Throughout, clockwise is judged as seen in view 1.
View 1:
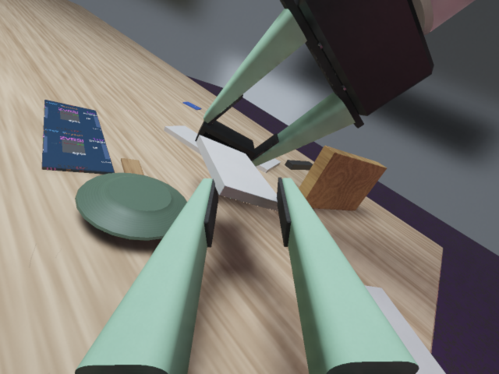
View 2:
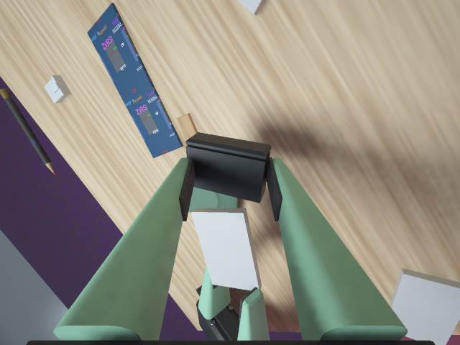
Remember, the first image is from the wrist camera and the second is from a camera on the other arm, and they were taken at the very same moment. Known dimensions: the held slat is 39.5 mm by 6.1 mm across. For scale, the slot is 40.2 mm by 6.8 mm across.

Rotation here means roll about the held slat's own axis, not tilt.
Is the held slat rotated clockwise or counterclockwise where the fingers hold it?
Clockwise
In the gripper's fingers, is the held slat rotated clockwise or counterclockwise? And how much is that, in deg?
Clockwise, 31.1 degrees
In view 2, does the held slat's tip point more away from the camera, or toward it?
Toward
